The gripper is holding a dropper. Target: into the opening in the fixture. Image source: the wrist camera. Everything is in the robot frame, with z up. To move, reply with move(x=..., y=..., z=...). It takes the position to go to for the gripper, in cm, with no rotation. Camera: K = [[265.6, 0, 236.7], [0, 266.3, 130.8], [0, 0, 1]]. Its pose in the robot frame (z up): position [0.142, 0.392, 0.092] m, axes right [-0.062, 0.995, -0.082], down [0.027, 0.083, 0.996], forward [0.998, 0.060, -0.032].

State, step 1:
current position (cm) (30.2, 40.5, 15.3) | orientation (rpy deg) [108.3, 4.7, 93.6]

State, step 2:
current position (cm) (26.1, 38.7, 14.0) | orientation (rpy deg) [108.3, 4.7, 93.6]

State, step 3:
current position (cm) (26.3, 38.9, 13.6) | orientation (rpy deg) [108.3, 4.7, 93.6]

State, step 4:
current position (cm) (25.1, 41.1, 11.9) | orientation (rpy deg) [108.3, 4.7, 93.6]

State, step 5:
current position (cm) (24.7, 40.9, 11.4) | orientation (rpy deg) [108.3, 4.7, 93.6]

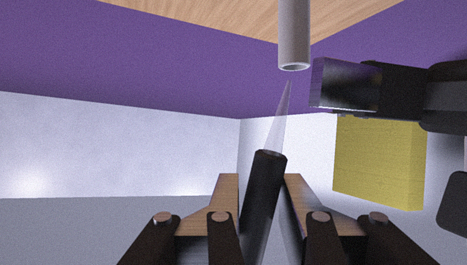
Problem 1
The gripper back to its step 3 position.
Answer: move(x=26.3, y=38.9, z=13.6)
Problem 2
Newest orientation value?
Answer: [108.3, 4.7, 93.6]
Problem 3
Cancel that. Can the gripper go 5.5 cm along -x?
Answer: move(x=19.2, y=40.9, z=11.4)
